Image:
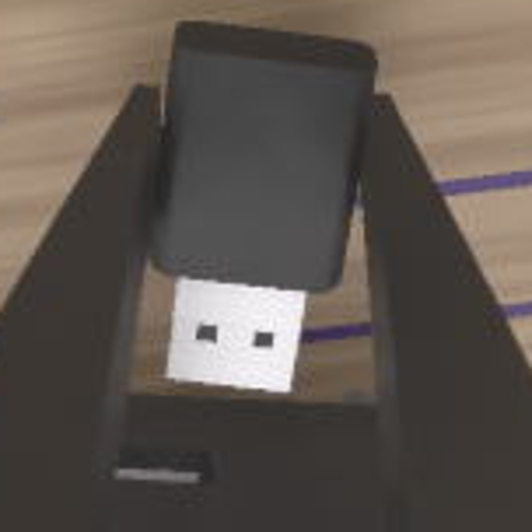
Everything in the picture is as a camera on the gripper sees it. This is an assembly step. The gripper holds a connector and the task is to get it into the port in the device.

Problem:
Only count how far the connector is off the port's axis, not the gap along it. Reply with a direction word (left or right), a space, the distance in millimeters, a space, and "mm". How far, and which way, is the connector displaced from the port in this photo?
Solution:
right 7 mm

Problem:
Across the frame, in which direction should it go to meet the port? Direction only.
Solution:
left

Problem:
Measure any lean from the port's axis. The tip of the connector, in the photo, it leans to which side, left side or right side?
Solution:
left

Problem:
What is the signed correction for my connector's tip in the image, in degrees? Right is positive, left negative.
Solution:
5°

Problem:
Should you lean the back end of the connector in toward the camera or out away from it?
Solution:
toward

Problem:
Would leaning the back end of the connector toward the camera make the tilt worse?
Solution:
No

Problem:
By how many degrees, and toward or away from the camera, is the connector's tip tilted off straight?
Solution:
5 degrees, toward the camera.
